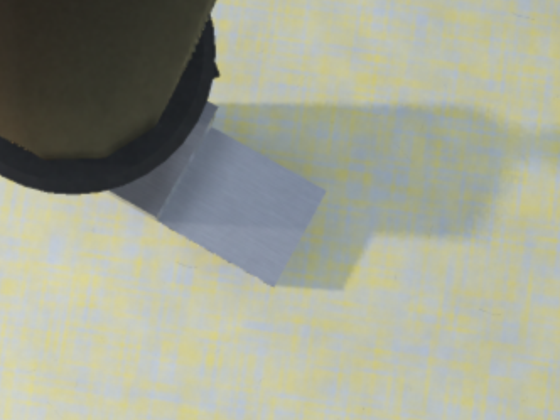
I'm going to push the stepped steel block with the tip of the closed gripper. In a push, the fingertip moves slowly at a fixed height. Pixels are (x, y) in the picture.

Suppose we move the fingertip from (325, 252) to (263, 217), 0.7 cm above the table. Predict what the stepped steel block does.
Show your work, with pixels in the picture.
In the picture, it goes mostly left.
The center of mass is at (186, 172). Projected to the push's height, it's at (185, 176).
The push's line passes through the center of mass.
Pushing left, through the center of mass, slides it with almost no turn.
Answer: It slides along with almost no turn.
